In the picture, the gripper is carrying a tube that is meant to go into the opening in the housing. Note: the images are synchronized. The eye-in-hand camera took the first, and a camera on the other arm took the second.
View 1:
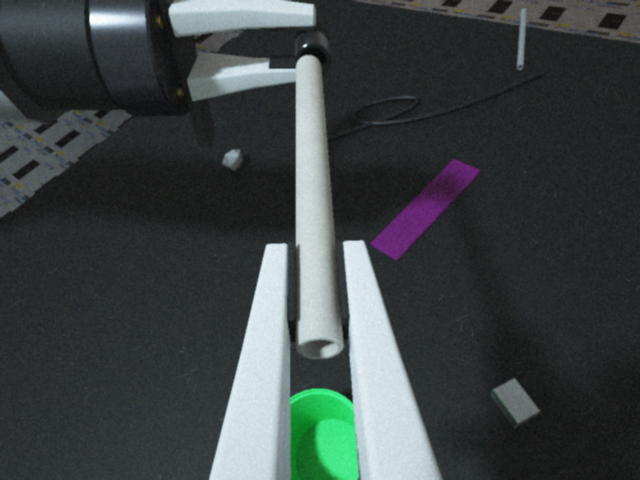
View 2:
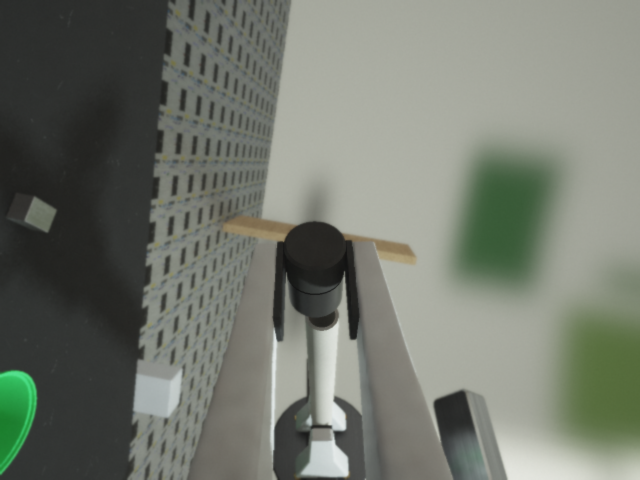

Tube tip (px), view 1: x=308, y=67
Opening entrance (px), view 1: x=313, y=61
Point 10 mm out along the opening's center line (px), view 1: x=313, y=72
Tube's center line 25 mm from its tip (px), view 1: x=309, y=97
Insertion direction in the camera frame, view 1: [-0.03, -0.75, 0.66]
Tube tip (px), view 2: x=321, y=315
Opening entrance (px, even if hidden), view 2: x=315, y=294
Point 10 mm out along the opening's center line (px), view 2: x=316, y=310
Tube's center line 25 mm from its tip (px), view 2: x=321, y=347
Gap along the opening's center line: 9.5 mm
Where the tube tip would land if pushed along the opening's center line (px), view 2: x=321, y=300
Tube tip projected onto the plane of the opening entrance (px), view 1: x=308, y=57
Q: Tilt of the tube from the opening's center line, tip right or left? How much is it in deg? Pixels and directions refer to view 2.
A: 0 degrees
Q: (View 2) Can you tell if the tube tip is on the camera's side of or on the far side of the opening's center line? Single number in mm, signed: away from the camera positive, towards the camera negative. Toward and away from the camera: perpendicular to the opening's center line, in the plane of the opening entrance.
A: -2.1
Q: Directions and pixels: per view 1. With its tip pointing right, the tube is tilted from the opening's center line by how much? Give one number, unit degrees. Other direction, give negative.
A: 0
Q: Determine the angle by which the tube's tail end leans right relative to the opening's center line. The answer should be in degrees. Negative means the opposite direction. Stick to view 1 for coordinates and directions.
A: 0
